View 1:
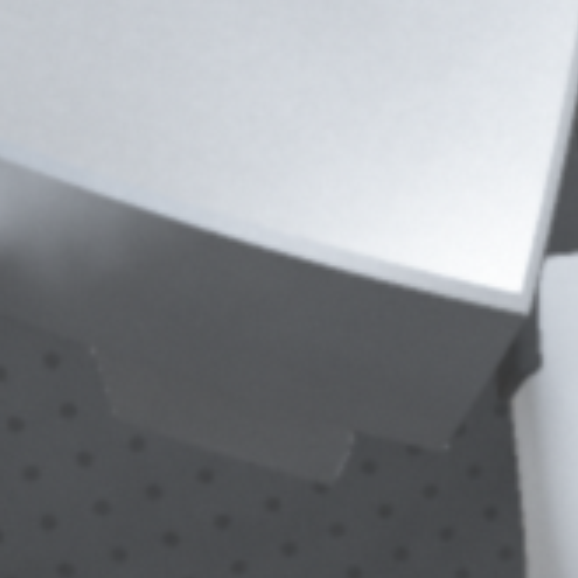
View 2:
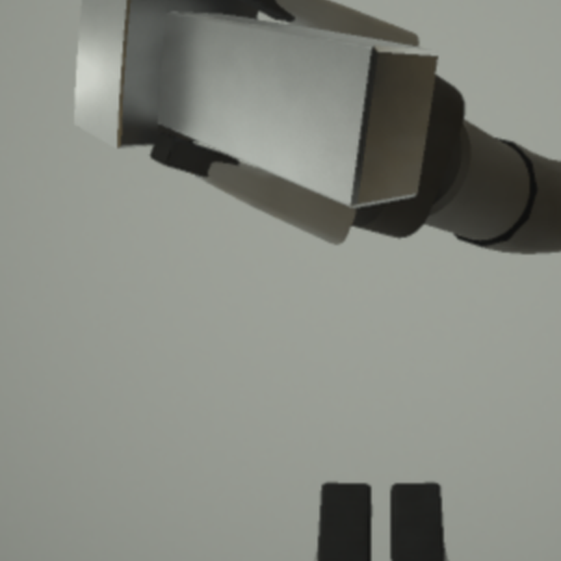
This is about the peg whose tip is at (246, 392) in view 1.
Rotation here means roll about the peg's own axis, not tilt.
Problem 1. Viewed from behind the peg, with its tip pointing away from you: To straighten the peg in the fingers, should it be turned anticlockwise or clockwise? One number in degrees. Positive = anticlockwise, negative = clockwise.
19
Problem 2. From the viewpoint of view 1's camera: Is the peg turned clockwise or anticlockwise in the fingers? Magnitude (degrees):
19° clockwise
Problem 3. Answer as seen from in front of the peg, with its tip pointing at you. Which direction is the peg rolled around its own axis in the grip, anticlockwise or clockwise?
anticlockwise
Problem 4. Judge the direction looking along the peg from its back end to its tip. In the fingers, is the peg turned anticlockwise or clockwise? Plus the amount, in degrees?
19° clockwise
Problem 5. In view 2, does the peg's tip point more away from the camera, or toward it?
toward
